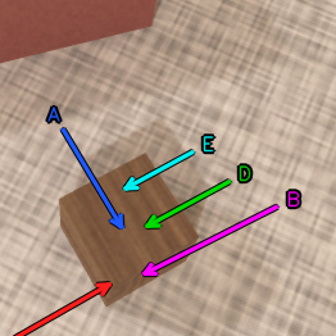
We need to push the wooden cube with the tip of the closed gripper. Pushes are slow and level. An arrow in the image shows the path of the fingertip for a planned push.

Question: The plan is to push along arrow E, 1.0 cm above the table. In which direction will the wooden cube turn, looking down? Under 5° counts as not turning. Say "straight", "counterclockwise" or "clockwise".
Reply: counterclockwise
